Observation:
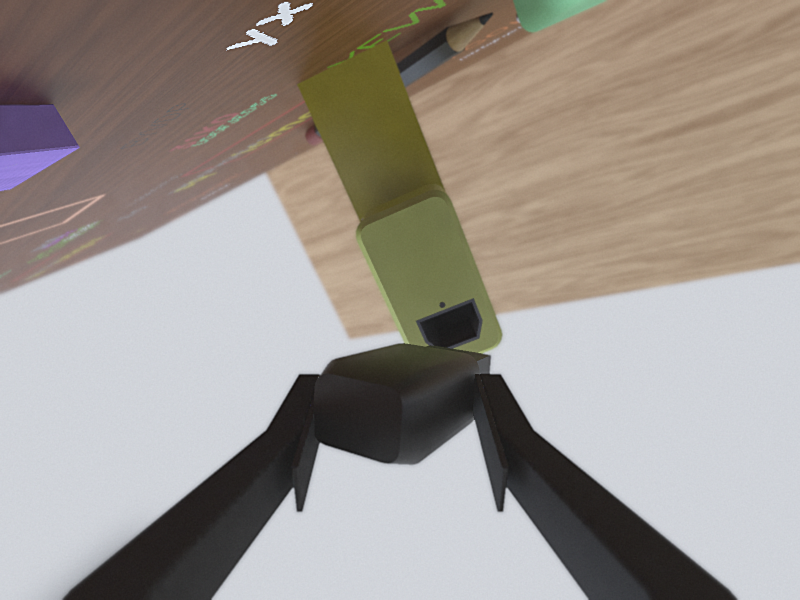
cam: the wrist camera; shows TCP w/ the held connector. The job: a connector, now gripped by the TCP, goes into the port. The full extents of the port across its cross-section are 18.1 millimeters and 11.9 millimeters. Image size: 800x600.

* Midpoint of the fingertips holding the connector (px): (400, 392)
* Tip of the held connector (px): (458, 370)
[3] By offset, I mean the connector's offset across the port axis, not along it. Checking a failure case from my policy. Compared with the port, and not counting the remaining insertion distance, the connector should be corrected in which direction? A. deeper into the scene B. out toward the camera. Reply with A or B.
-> B
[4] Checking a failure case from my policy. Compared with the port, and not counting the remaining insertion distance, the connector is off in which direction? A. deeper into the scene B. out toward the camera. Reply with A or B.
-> A
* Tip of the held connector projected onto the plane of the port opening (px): (450, 333)
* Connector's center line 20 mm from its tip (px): (427, 384)
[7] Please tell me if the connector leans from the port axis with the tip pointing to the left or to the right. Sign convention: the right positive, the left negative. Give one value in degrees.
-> +23
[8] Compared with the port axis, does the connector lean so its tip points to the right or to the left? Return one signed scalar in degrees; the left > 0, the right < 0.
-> -23
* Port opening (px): (452, 327)
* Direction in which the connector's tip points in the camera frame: [0.48, -0.03, 0.87]
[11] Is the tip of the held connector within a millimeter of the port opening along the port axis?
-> No
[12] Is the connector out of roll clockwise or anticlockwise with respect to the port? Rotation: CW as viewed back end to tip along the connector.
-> Clockwise
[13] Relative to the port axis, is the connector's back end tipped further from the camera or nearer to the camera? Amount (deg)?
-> 22 degrees nearer
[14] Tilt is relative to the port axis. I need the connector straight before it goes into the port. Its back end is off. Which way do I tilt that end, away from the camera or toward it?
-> Away from the camera.
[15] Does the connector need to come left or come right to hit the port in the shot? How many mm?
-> Right, 1 mm
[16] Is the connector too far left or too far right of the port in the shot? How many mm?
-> Left, 1 mm
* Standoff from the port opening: 27 mm
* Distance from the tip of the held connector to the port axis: 2 mm
